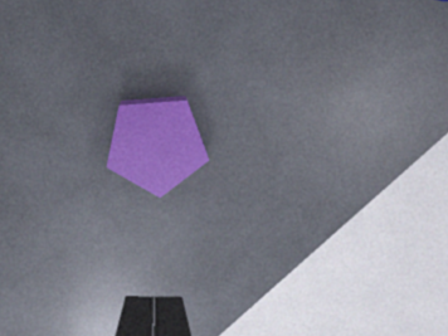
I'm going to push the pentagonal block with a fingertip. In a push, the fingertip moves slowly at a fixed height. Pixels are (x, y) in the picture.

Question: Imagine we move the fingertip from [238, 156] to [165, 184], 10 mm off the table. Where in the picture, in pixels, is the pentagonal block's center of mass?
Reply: [156, 144]

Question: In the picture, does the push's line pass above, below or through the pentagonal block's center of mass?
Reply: Below it

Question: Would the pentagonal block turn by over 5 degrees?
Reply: Yes
